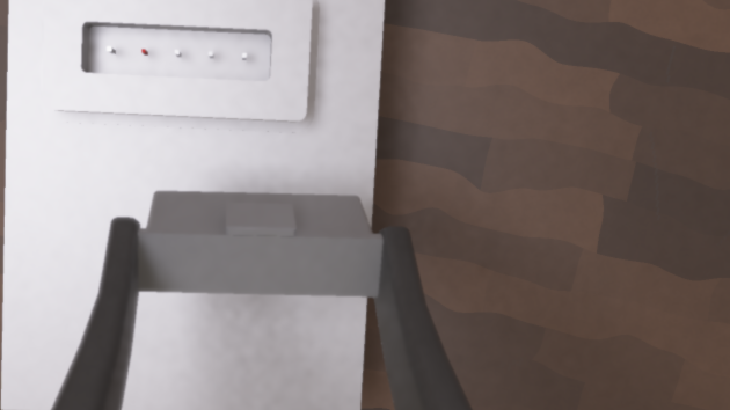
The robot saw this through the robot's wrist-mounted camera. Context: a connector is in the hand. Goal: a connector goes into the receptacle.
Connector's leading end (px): (256,217)
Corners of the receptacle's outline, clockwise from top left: (82,20), (272,29), (270,81), (80,72)
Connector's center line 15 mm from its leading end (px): (258,252)
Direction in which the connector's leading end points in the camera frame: [-0.02, -0.37, 0.93]
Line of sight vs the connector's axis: 20 degrees
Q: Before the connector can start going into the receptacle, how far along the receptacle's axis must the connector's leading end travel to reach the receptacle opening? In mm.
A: Unclear when looking along the axis: probably 17 to 36 mm. A look from the side would help.
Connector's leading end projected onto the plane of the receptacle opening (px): (254,209)
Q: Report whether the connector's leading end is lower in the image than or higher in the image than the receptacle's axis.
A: Lower
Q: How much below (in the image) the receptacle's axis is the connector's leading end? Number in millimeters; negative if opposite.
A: 28
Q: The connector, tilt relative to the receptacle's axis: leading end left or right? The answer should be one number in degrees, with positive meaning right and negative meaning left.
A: -1
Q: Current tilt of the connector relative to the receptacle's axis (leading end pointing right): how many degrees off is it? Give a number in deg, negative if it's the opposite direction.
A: -1
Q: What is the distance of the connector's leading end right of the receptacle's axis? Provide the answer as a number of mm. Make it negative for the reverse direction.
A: 14
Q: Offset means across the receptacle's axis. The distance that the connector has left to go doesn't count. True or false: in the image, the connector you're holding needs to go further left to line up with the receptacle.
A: True
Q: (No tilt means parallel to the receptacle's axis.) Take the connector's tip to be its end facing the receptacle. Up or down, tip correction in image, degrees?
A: Down 16°
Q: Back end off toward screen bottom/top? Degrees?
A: Toward screen bottom, 16°
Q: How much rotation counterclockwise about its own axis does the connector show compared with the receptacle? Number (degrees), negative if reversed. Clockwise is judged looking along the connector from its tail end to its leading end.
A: 1
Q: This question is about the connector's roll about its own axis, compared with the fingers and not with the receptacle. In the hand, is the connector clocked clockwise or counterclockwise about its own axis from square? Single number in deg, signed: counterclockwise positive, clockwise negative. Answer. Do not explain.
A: 1
